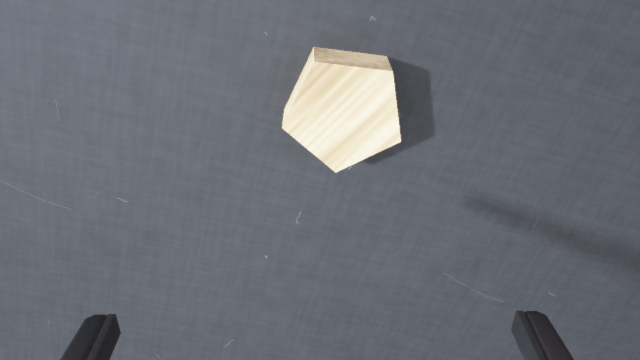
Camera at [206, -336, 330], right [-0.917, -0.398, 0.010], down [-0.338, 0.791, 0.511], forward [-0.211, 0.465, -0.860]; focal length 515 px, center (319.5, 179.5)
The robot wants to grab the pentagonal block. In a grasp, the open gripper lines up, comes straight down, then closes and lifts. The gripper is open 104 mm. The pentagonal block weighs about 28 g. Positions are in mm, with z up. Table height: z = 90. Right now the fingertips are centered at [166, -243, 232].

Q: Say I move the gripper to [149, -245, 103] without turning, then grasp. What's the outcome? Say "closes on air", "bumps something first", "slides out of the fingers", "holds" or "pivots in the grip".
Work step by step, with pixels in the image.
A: Open fingertips: [242, 128] and [457, 127]
Their height above the table: 13 mm
Way in: clear.
The fingers overlap it by 9 mm from their tips.
Width at the pads: 47 mm
Once gripped, the pads press on it about 20° from head-on.
Weight: about 28 g
Center of mass: [343, 107], 10 mm horizontally from the middle of where it's gripped
The pads can hold that.
Answer: holds
